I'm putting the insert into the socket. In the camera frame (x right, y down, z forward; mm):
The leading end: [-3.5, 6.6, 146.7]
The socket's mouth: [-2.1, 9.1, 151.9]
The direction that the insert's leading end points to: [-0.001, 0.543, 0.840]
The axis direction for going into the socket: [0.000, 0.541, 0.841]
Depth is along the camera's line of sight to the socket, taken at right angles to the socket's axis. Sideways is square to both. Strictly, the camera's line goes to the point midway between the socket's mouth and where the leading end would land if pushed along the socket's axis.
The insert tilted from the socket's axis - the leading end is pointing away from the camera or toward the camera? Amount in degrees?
0 degrees

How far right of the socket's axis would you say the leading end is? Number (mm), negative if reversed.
-1

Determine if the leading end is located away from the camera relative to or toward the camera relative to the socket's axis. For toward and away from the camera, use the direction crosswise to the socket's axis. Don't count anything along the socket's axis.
toward
